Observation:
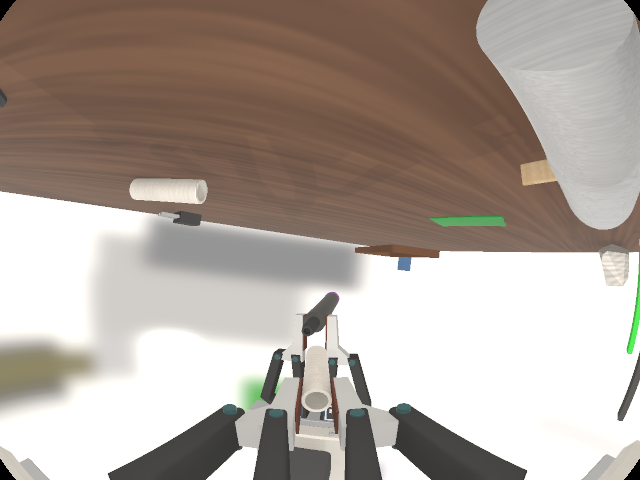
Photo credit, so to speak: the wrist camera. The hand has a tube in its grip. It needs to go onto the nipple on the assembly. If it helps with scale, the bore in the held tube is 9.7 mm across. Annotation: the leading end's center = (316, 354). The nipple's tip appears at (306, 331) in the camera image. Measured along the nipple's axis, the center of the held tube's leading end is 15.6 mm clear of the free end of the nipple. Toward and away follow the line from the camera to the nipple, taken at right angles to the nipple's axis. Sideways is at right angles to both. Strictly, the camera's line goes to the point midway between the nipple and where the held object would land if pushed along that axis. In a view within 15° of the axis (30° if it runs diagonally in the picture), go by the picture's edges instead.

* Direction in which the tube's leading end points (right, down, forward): [-0.01, 0.04, 1.00]

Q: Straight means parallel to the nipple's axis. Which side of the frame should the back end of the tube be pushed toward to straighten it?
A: Left

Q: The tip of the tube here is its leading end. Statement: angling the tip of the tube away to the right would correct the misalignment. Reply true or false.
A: true
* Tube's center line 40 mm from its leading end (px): (316, 389)

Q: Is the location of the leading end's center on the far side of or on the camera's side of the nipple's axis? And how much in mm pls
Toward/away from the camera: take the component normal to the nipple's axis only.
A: Far side, 3.5 mm

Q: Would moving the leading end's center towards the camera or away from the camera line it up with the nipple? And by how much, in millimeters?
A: Towards, 3.5 mm
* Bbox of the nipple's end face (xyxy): [301, 326, 312, 336]
